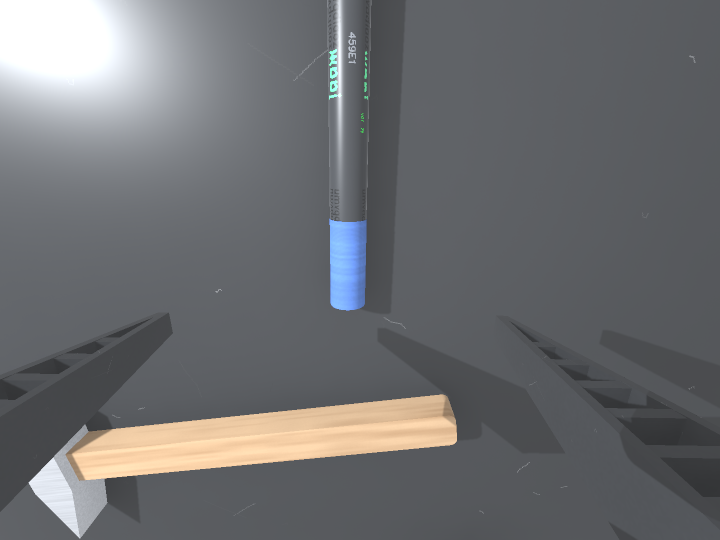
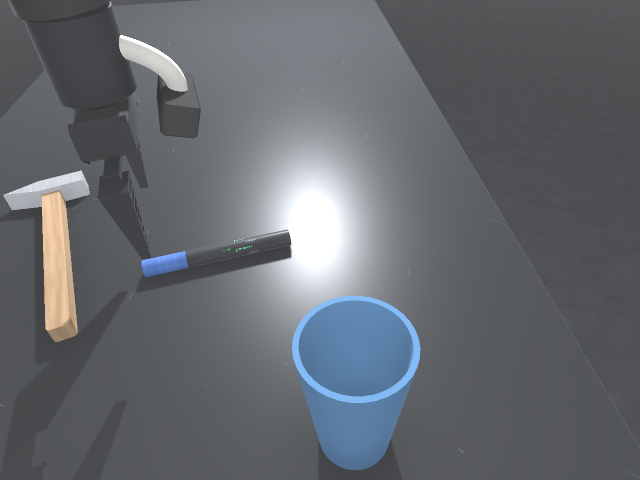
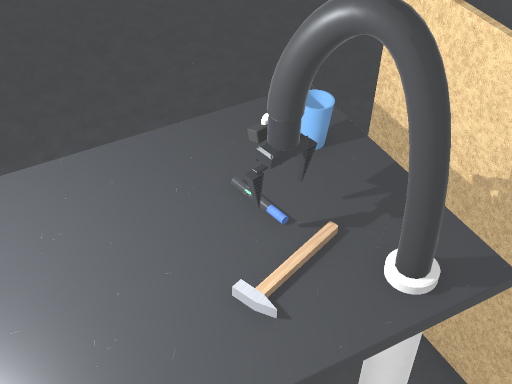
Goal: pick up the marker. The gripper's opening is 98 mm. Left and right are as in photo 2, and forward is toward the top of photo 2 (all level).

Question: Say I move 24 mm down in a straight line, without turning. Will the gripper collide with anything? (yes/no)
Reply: no
